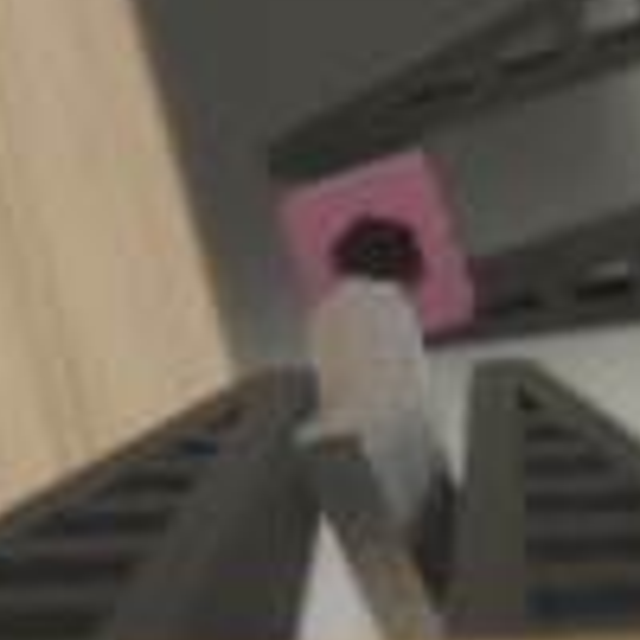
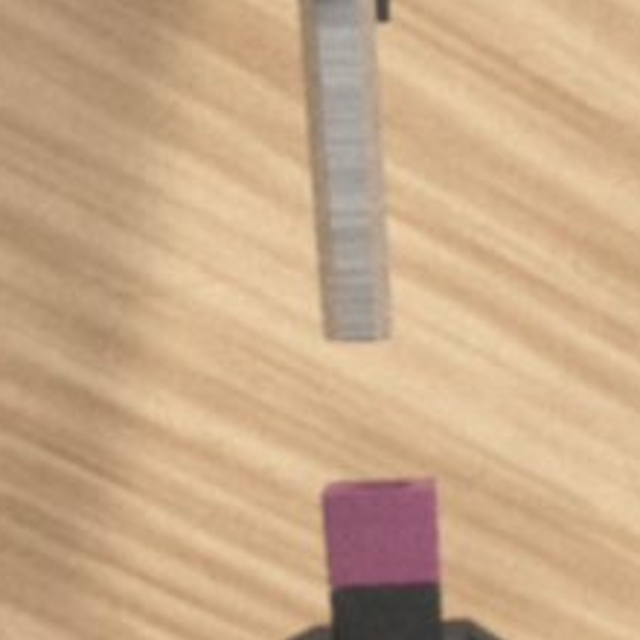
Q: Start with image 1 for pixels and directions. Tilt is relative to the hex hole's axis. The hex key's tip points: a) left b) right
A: a
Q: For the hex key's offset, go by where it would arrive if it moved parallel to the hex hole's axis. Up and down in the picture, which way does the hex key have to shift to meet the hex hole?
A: Up
